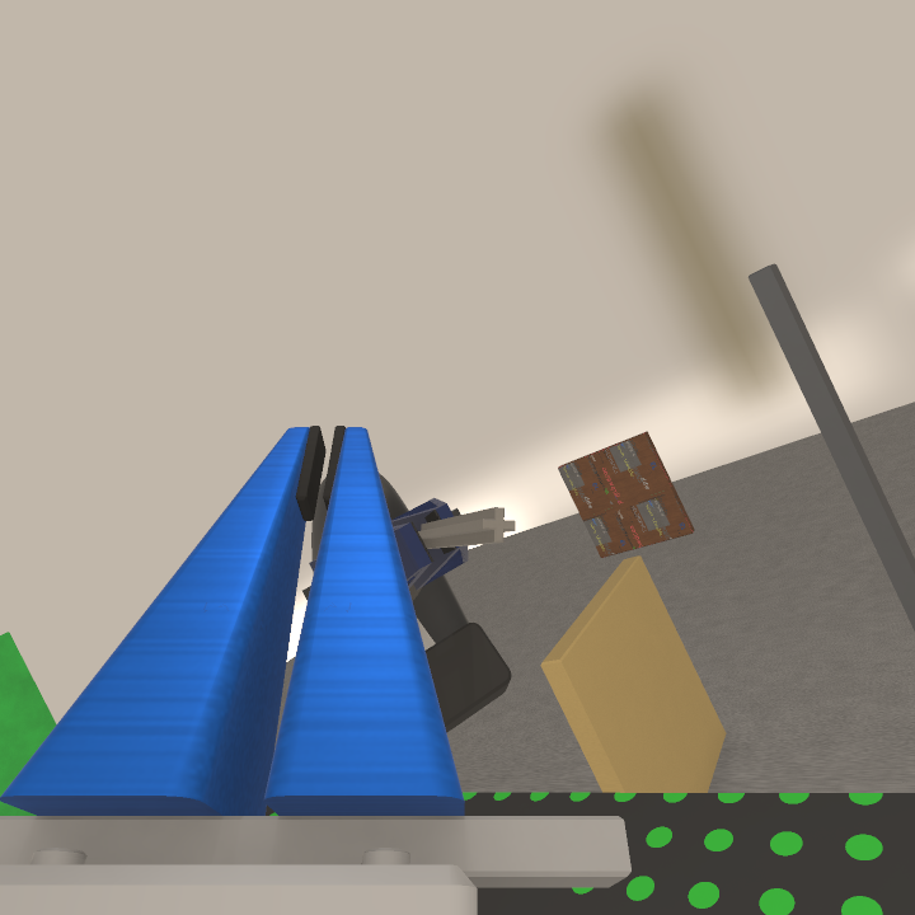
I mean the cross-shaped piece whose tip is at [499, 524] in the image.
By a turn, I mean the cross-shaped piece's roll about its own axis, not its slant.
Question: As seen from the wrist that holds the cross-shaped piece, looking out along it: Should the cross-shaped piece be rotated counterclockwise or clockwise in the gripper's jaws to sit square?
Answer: Clockwise
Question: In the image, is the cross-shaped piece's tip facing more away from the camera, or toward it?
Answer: Toward
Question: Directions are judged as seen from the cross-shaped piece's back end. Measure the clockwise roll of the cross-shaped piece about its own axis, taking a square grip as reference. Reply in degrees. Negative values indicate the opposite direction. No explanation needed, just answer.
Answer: -30
